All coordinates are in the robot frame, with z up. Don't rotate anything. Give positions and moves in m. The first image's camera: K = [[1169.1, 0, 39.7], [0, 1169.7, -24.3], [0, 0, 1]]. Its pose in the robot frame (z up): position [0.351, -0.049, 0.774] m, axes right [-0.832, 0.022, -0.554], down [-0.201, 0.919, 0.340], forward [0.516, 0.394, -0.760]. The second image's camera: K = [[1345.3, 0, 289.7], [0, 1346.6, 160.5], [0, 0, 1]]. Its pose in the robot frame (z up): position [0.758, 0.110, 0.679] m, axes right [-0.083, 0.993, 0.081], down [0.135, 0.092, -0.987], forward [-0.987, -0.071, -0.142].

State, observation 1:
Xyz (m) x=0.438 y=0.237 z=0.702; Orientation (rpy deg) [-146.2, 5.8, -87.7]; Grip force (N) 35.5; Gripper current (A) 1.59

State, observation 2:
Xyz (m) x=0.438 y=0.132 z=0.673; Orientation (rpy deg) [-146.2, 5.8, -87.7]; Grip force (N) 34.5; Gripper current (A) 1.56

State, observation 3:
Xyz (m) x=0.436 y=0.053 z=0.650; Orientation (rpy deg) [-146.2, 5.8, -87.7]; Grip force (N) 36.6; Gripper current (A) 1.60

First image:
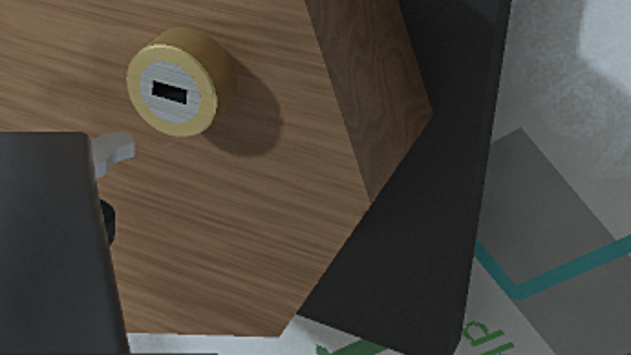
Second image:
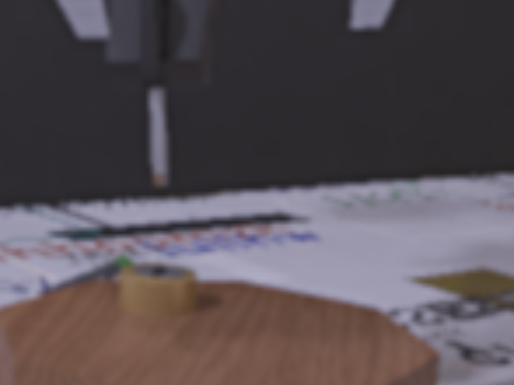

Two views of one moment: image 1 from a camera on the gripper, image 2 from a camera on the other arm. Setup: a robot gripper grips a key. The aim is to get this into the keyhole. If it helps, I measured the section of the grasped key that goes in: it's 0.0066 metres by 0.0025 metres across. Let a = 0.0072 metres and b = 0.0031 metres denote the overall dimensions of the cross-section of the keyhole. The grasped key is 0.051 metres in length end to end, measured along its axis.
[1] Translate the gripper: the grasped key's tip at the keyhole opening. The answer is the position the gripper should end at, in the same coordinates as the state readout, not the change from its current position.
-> x=0.439 y=0.055 z=0.629
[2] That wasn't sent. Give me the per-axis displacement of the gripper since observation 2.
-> x=-0.002 y=-0.079 z=-0.023
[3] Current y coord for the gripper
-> 0.053
